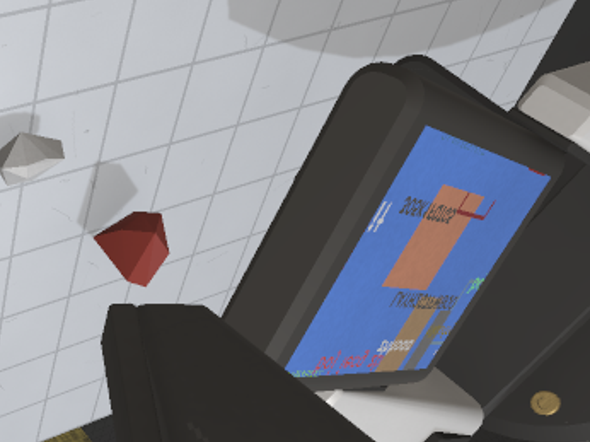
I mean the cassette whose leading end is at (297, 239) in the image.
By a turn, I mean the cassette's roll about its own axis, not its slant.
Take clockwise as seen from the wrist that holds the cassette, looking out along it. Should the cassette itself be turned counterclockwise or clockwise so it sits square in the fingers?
Counterclockwise
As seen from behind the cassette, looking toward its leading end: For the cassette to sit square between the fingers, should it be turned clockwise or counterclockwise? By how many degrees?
Counterclockwise, 10°
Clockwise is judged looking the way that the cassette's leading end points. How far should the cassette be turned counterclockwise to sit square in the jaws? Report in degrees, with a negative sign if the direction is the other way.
10
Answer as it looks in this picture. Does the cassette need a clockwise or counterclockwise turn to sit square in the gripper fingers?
Clockwise
